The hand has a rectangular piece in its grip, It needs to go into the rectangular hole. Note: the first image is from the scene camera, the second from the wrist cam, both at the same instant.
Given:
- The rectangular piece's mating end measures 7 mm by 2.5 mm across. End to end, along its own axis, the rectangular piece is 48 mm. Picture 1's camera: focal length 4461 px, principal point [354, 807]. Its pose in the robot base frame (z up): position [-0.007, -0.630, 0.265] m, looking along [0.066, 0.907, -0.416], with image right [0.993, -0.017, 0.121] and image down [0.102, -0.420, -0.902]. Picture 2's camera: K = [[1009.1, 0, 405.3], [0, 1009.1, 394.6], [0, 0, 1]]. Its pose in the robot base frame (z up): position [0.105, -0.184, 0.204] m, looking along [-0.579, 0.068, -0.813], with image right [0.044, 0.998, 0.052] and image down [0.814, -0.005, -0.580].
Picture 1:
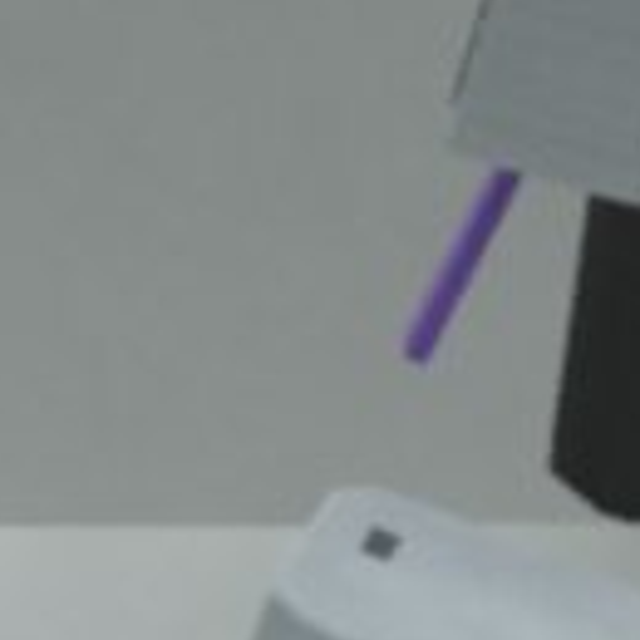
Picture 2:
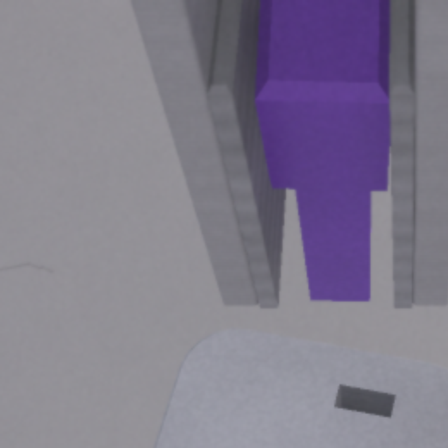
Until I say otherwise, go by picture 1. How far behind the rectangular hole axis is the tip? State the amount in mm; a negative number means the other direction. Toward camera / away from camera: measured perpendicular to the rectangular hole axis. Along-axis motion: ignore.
-2.8

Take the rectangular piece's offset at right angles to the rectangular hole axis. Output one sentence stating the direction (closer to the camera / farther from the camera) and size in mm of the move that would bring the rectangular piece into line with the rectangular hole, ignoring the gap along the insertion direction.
Move it 2.8 mm farther from the camera.

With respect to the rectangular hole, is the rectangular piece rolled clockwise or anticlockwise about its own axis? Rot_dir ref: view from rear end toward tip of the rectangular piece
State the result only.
anticlockwise

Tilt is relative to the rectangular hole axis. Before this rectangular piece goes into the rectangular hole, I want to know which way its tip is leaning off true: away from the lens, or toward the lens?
Toward the lens

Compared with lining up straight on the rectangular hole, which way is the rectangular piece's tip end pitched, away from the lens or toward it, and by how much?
Toward the lens, 2.4°

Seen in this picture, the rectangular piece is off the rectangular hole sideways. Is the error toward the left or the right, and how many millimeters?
Toward the left, 3.8 mm

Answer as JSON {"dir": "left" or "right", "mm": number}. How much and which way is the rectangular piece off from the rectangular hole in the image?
{"dir": "left", "mm": 3.8}

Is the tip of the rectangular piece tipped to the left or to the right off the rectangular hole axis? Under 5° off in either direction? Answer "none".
left
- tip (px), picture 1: [414, 350]
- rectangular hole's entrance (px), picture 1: [380, 543]
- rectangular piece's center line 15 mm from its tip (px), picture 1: [477, 227]
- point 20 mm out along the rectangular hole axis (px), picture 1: [441, 380]
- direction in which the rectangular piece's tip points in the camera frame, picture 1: [-0.44, 0.81, 0.39]
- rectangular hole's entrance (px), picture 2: [365, 400]
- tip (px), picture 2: [340, 291]
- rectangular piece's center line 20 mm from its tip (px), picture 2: [335, 213]
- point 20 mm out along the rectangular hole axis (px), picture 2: [360, 334]
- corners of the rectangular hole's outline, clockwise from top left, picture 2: [339, 384], [396, 394], [390, 417], [333, 407]
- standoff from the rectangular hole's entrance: 23.2 mm
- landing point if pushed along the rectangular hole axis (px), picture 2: [348, 373]
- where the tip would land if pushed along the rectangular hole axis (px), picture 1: [343, 541]

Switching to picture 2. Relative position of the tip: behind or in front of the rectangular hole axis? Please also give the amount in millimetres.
4.3 mm behind

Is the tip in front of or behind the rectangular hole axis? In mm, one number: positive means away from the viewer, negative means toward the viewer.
4.3
